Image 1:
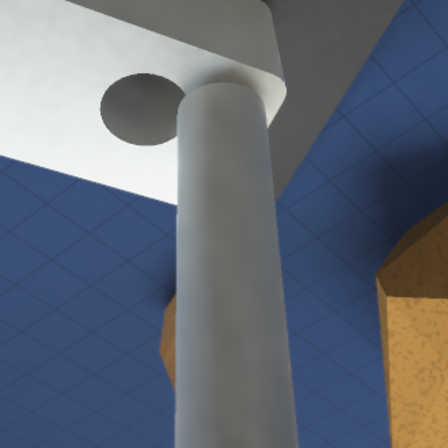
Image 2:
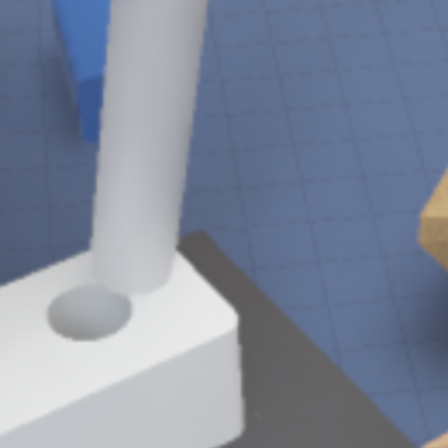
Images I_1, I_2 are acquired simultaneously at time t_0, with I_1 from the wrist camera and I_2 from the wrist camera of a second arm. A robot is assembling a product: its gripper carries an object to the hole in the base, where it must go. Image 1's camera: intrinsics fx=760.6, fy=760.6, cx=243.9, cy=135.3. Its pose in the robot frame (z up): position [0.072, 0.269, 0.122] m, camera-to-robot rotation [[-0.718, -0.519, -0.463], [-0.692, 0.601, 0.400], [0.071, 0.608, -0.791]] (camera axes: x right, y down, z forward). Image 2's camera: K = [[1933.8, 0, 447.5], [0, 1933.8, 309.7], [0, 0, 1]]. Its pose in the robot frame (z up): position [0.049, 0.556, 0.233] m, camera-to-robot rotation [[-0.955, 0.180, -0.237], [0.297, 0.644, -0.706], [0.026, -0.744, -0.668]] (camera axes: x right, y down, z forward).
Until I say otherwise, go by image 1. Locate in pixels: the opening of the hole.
x=145, y=111
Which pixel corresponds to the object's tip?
x=221, y=113
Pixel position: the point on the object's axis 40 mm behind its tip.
x=233, y=365
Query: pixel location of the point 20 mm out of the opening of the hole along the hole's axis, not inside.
x=140, y=199
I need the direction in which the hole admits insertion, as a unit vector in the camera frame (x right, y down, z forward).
[-0.07, -0.61, 0.79]
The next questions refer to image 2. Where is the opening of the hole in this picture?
x=89, y=312
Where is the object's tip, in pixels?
x=132, y=264
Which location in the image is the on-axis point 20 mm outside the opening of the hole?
x=76, y=213
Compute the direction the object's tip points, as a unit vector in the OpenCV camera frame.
[-0.19, 0.65, 0.73]
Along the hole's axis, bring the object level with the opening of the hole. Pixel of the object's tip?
x=132, y=271
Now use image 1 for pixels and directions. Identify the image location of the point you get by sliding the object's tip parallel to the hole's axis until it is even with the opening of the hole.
x=221, y=108
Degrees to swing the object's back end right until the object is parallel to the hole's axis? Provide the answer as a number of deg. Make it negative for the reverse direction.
0.5
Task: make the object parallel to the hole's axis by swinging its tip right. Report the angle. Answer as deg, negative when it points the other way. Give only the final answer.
-0.5
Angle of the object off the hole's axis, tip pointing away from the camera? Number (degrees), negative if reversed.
-11.4
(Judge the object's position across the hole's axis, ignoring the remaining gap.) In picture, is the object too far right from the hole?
Yes
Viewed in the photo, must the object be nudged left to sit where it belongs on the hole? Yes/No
Yes
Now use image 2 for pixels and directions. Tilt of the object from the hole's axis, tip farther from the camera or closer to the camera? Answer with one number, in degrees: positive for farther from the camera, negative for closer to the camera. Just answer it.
8.2
